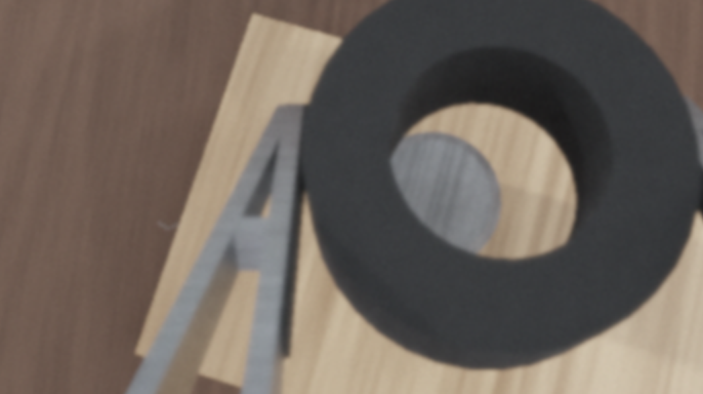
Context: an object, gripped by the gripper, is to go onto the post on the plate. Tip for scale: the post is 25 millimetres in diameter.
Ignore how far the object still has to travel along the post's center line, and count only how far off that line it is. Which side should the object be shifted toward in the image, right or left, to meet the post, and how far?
Left, 5 mm

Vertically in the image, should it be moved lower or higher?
Higher

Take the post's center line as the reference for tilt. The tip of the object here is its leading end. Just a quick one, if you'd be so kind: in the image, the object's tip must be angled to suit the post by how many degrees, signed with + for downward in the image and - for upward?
-10°
